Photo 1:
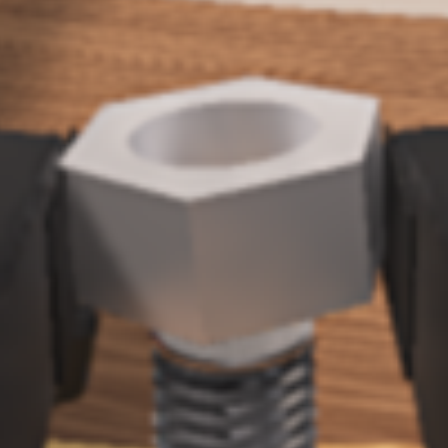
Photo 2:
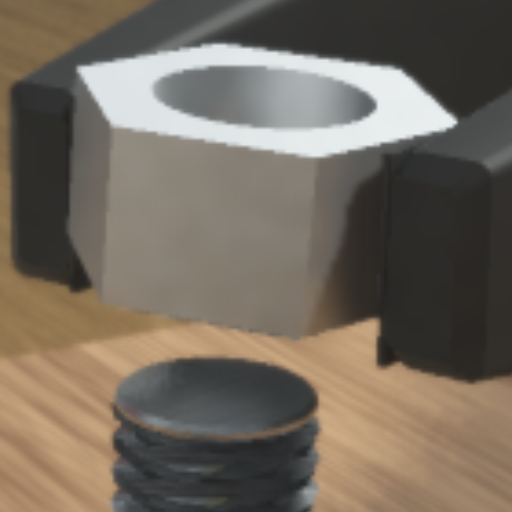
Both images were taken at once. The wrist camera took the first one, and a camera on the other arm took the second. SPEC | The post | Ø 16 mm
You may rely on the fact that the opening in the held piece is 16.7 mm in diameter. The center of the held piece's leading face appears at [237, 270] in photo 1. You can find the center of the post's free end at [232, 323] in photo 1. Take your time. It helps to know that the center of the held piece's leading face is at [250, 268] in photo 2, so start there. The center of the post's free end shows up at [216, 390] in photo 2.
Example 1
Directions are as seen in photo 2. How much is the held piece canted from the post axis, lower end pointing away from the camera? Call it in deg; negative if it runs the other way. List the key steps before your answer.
Lower end at [250, 268]
10 mm back along its center line: [260, 142]
If it were straight, that would be at [253, 140]
The difference has a component of 1.3 px towards the camera
At about 3.44 px/mm, that's 1.3 / 3.44 = 0.4 mm
Its tail end leans asin(0.4 / 10) = 2° that way, so its lower end points away from the camera
So: 2
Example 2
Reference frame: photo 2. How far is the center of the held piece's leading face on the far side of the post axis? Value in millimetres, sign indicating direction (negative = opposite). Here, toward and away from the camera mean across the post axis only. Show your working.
Photo 2: lower end at [250, 268], post at [216, 390]
Photo 1: lower end at [237, 270], post at [232, 323]
Let g be the gap along the axis, d the offset away from photo 2's camera, and s the offset to the right in photo 2
s ≈ 2.3 mm
In photo 2 it looks 9.3 mm out along the axis: 0.93 g + 0.36 d = 9.3
In photo 1 it looks 4.9 mm out along the axis: 0.88 g - 0.39 d - 0.27 s = 4.9
Solving: g = 8.3 mm, d = 4.5 mm
So: 4.5
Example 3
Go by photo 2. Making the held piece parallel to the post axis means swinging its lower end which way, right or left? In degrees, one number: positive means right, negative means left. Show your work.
Lower end at [250, 268]
10 mm back along its center line: [260, 142]
If it were straight, that would be at [253, 140]
The difference has a component of 6.7 px right
At about 13.44 px/mm, that's 6.7 / 13.44 = 0.5 mm
Its tail end leans asin(0.5 / 10) = 3° that way, so its lower end points left
So: 3
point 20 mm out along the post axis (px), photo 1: [225, 132]
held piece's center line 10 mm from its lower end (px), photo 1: [227, 170]
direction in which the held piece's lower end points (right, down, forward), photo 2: [-0.06, 0.94, 0.33]
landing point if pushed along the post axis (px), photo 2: [247, 370]
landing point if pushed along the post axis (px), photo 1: [240, 348]
